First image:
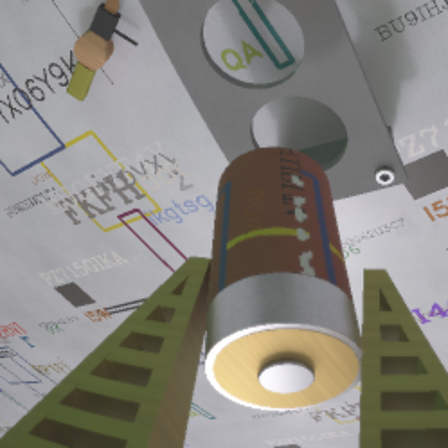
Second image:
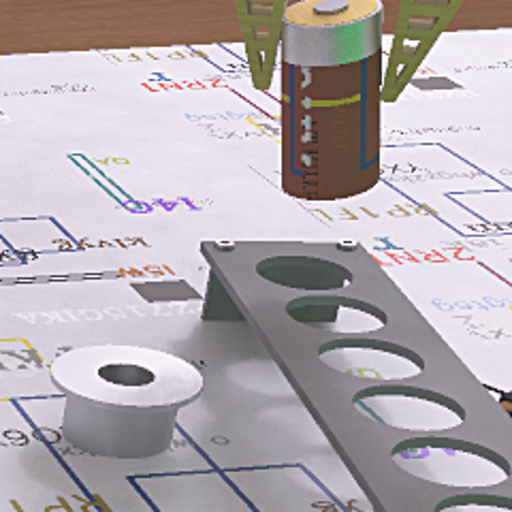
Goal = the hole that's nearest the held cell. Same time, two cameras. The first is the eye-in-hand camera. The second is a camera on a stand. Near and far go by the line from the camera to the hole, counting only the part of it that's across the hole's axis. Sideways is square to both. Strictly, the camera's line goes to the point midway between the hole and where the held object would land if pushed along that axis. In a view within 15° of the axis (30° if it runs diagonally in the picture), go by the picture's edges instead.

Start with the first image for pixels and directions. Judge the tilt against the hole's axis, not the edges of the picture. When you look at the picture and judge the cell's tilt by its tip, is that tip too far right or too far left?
The tip is too far left.

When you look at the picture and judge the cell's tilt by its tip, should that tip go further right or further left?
The tip should go further right.

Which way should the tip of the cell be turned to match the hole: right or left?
Right

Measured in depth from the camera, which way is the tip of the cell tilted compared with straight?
Away from the camera

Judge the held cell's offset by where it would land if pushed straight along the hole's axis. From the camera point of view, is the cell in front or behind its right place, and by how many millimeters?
In front, 5 mm

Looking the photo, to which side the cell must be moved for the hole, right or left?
Right

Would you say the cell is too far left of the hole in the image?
Yes
